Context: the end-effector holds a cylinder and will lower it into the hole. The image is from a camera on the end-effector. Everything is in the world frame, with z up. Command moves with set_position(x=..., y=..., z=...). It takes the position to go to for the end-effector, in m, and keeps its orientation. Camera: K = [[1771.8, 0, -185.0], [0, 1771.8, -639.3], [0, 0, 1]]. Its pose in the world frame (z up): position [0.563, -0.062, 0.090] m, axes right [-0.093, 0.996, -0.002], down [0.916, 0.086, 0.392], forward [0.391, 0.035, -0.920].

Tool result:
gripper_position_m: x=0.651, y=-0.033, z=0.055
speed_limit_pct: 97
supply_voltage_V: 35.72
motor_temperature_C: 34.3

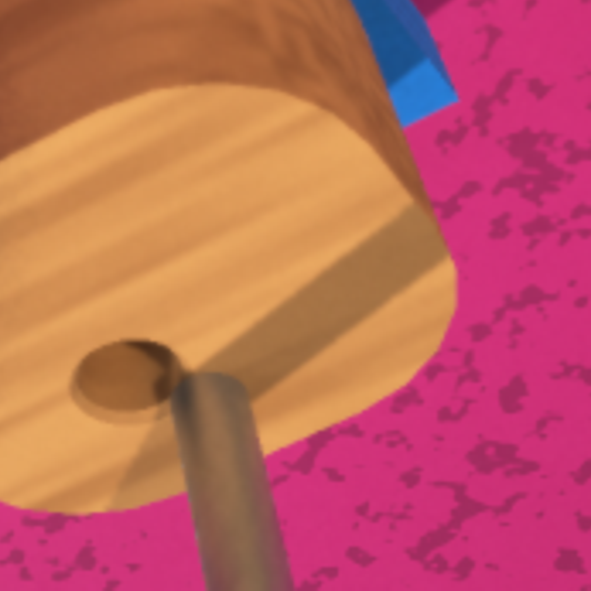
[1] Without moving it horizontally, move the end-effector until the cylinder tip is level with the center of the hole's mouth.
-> set_position(x=0.651, y=-0.033, z=0.055)
